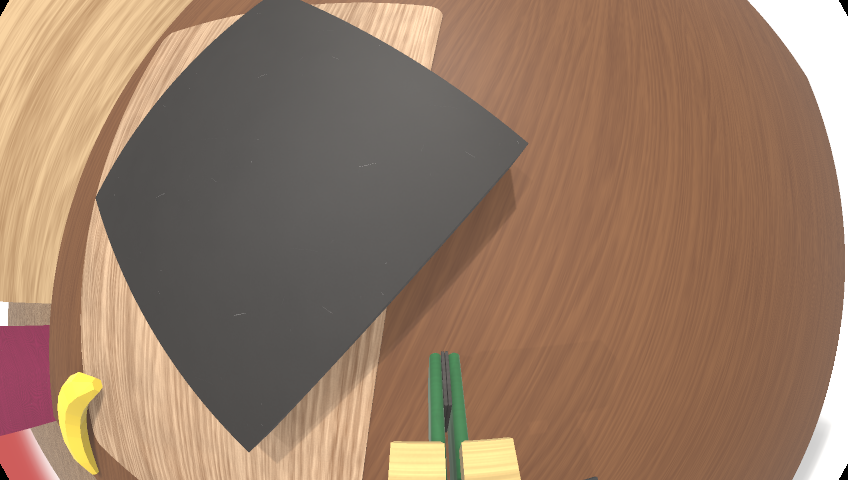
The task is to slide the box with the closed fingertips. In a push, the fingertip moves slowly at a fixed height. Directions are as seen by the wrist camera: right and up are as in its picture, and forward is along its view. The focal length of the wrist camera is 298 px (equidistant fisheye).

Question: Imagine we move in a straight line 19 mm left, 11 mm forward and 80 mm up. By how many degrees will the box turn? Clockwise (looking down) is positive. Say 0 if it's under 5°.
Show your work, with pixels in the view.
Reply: The push goes from [442, 368] to [394, 168].
In the view, it goes mostly up.
The center of mass is at [244, 173]. Projected to the push's height, it's at [240, 171].
The push's line passes right of the center of mass.
Pushing up, right of the center of mass, turns it counterclockwise.
Answer: -19

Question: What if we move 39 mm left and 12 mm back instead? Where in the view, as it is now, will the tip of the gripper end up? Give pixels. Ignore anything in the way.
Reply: [337, 379]

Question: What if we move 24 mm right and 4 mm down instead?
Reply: [502, 375]
